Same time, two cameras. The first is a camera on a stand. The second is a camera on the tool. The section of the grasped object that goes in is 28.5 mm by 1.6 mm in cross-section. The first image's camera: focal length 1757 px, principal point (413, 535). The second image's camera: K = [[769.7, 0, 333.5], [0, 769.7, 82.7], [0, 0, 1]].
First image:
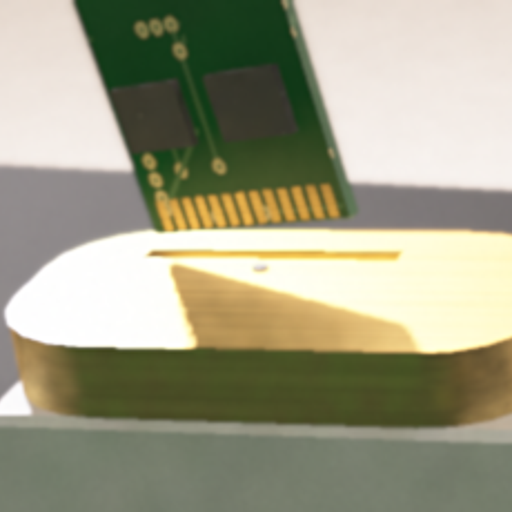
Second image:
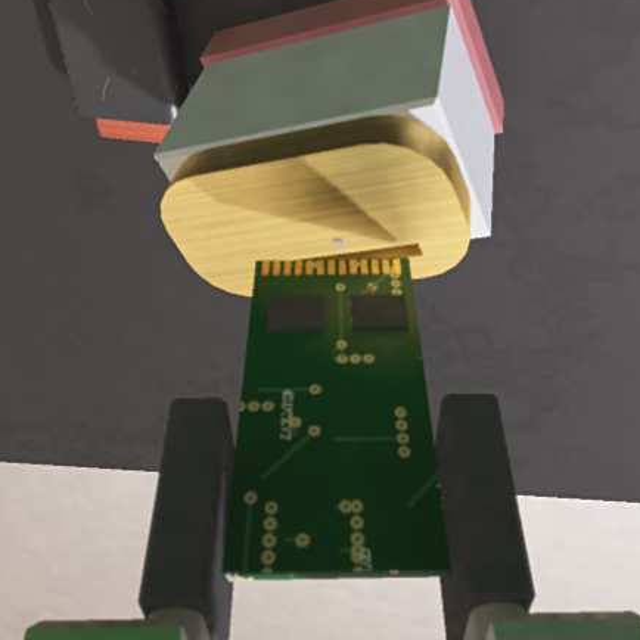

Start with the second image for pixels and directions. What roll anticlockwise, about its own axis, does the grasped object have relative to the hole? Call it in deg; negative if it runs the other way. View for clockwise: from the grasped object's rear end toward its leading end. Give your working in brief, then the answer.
Across its leading end, its midline runs from (255, 262) to (409, 260)
Matched to the hole, that would run from (262, 282) to (405, 240)
So it's rolled about 21° clockwise
Final answer: -21

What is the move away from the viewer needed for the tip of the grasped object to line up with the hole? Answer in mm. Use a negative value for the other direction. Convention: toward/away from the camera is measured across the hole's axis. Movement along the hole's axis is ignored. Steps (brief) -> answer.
The second image: leading end at (332, 261), hole at (347, 259)
The first image: leading end at (253, 224), hole at (271, 254)
Let g be the gap along the axis, d the offset away from the second image's camera, and s the offset to the right in the second image
s ≈ -2.6 mm
In the second image it looks 1.1 mm out along the axis: 0.75 g + 0.66 d + 0.01 s = 1.1
In the first image it looks -1.6 mm across the axis (right is positive): 0.76 d - 0.65 s = -1.6
Solving: g = 5.3 mm, d = -4.3 mm
Final answer: 4.3

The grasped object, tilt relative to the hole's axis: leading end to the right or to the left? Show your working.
Leading end at (332, 261)
50 mm back along its center line: (336, 534)
If it were straight, that would be at (260, 542)
The difference has a component of 70.7 px to the right
At about 7.61 px/mm, that's 70.7 / 7.61 = 9.3 mm
Its rear end leans asin(9.3 / 50) = 11° that way, so its leading end points to the left
Final answer: left

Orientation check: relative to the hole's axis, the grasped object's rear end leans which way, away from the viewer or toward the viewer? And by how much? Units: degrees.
6 deg toward
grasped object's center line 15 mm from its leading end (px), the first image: (209, 92)
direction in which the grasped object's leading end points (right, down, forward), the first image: [0.28, 0.86, 0.43]
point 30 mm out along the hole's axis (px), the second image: (315, 396)
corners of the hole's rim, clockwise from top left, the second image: (277, 263), (417, 244), (422, 254), (282, 272)
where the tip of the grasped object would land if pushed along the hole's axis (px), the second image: (337, 240)
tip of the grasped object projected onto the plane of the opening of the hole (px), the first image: (258, 271)
